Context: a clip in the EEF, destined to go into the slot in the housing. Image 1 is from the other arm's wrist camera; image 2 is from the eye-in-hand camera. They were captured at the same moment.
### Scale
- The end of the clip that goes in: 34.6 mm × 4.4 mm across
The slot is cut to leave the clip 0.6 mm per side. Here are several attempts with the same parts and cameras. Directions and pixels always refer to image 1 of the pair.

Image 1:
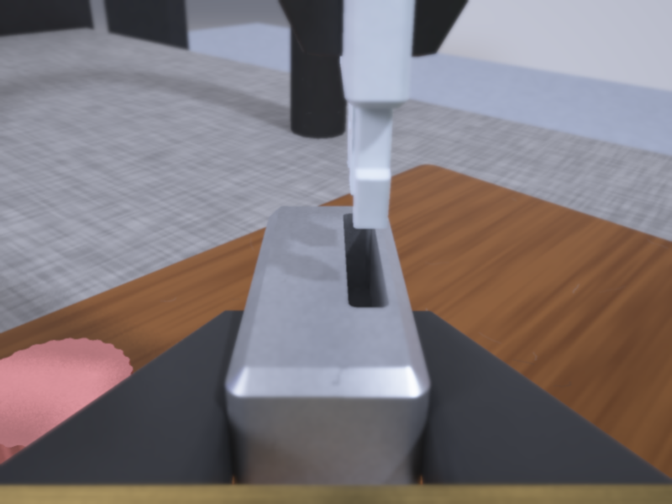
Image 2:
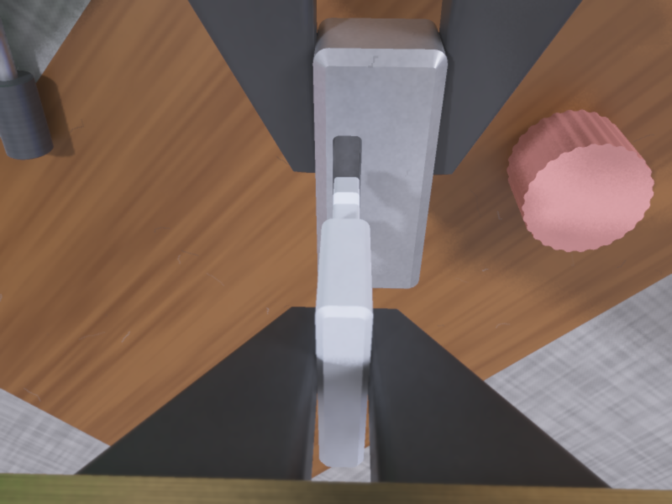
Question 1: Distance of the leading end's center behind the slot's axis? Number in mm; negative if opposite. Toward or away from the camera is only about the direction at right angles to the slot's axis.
0.0
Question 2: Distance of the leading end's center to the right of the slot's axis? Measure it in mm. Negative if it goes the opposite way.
0.0
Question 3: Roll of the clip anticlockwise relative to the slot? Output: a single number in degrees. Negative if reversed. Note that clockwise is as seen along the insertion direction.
0
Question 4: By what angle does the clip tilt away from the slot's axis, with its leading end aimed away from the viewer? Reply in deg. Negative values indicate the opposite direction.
0
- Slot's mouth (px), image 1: [362, 252]

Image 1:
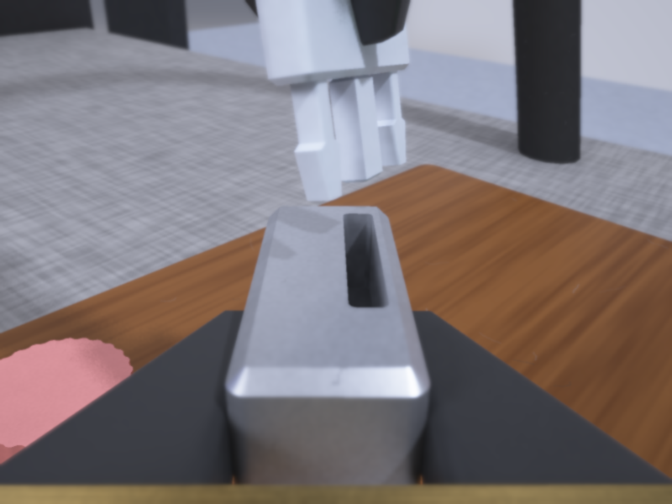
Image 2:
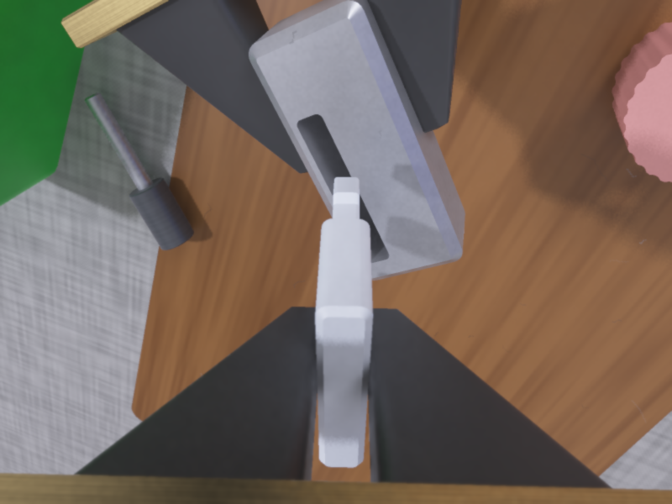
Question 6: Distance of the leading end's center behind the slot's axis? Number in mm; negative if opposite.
+5.3
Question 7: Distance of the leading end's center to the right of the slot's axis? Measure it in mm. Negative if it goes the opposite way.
-0.3
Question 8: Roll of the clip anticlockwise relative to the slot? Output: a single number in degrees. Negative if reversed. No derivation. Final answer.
-26
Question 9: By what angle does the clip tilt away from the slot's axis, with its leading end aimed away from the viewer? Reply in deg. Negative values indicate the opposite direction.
-8
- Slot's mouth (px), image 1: [362, 252]

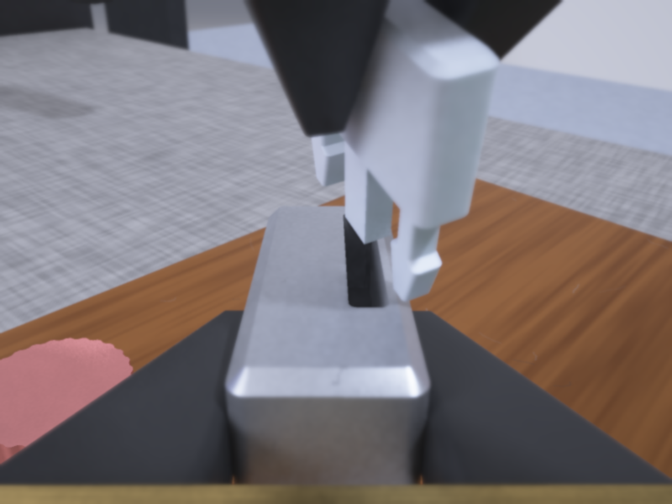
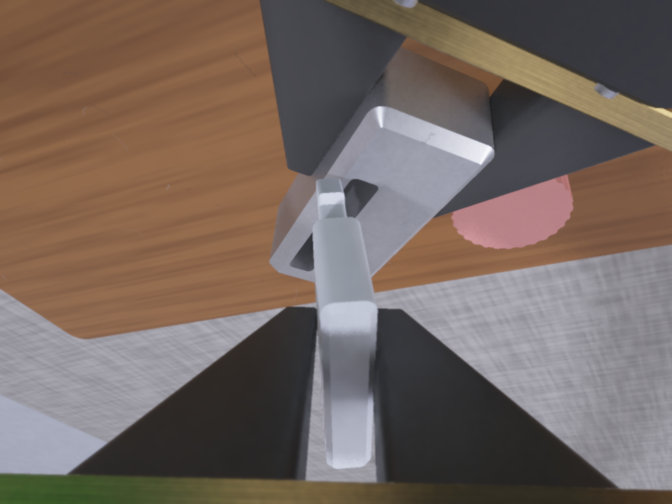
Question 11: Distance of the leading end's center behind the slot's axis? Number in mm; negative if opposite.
-2.8
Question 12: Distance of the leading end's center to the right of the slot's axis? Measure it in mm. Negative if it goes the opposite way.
+0.7
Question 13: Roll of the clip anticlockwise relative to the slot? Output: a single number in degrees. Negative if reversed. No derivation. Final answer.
+24
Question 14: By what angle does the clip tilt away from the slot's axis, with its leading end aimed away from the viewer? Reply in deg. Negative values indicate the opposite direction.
+21
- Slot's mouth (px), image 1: [362, 252]

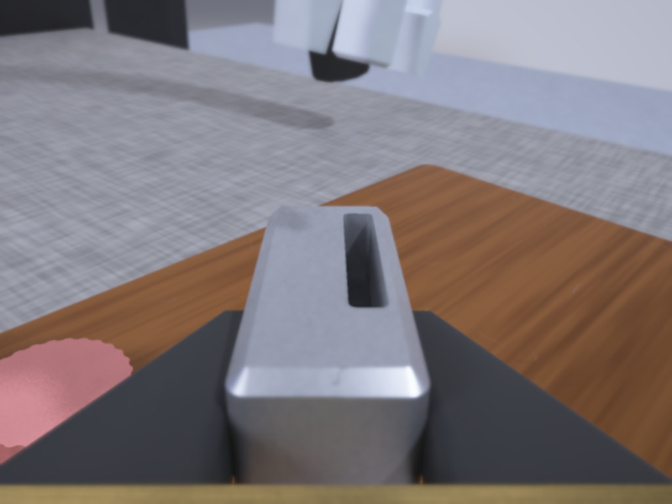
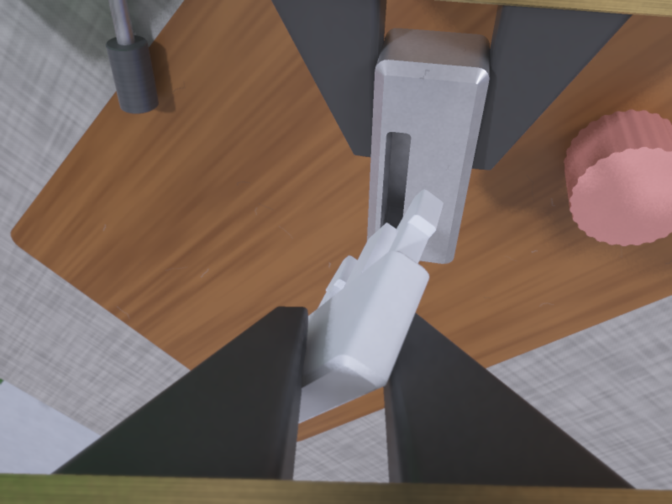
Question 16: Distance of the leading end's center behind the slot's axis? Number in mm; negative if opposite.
-15.8
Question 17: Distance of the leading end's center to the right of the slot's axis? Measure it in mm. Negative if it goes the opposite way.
-0.8
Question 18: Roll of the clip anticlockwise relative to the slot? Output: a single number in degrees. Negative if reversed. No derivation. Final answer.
-30
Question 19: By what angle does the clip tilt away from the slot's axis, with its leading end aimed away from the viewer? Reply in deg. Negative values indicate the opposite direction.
-7
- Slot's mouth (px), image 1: [362, 252]

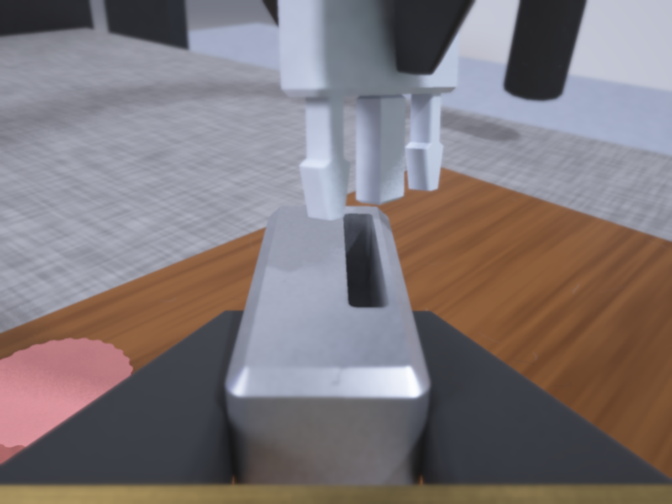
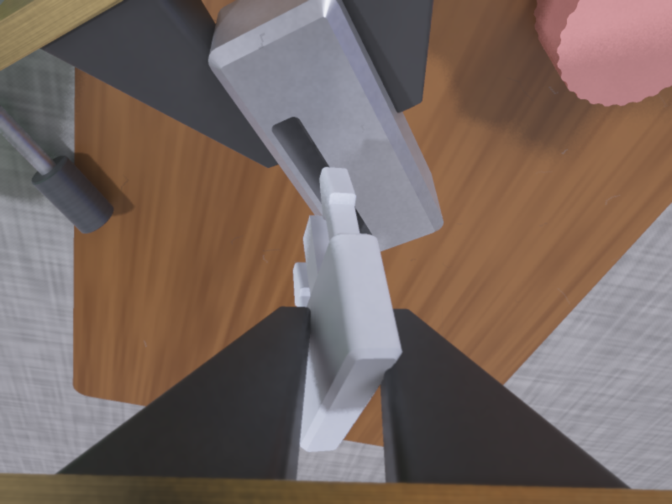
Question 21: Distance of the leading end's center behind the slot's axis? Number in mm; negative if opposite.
+0.5
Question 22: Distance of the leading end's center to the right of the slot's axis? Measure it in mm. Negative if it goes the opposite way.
+2.6
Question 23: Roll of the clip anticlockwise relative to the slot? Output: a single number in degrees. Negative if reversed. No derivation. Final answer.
-38
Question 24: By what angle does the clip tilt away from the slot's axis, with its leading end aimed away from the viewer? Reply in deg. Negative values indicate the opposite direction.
-9
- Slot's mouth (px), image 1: [362, 252]
